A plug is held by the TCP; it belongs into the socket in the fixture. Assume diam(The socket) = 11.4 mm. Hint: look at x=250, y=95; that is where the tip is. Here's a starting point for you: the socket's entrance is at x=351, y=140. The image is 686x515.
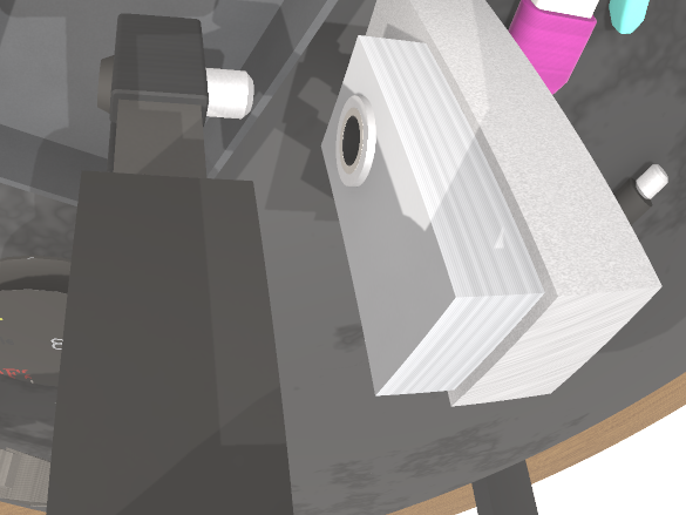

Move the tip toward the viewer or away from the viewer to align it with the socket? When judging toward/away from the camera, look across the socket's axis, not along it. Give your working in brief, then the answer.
Tip at x=250, y=95, socket at x=351, y=140
Gap along the axis ≈ 22.3 mm
Pushed straight in, it lands at x=340, y=103
Its miss has a component of 13.6 px away from the viewer
Scale that way ≈ 1.45 px/mm
Offset = 13.6 / 1.45 = 9.4 mm
=> Toward
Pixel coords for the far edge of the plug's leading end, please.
x=247, y=95
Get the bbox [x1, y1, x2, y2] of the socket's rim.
[342, 115, 360, 165]
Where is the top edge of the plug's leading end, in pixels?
x=251, y=78
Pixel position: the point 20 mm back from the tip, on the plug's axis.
x=164, y=88
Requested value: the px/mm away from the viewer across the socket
1.5
